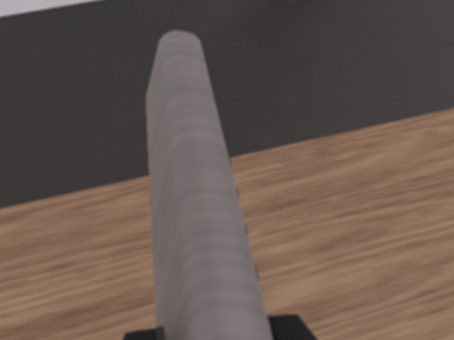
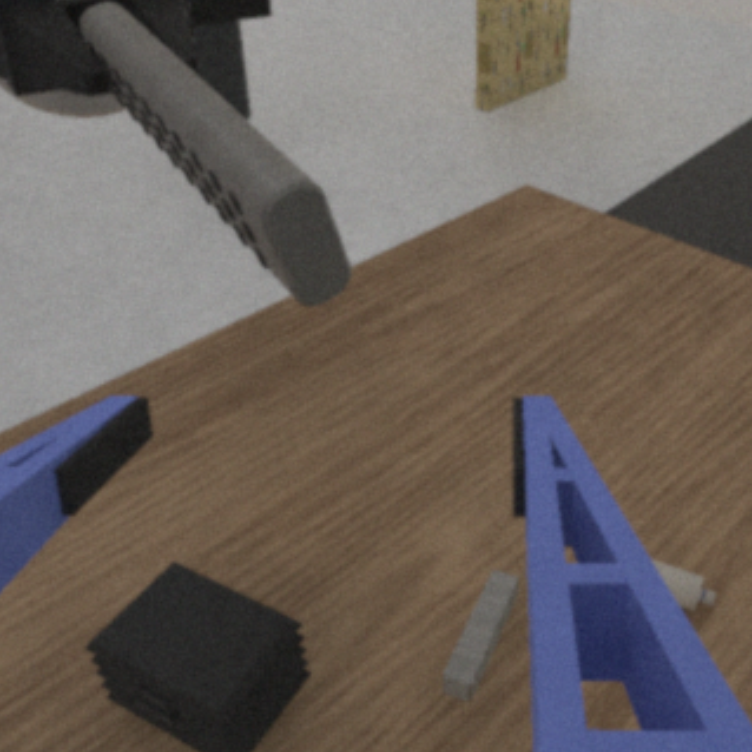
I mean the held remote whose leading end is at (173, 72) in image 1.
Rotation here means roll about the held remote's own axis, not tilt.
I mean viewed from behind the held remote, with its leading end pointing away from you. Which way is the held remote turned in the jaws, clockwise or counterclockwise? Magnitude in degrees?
16° clockwise

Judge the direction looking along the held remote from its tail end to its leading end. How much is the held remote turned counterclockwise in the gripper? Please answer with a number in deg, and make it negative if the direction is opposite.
-16

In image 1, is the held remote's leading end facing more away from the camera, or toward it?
Away

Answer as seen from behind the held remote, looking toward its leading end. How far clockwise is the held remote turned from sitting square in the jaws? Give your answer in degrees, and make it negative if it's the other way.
+16
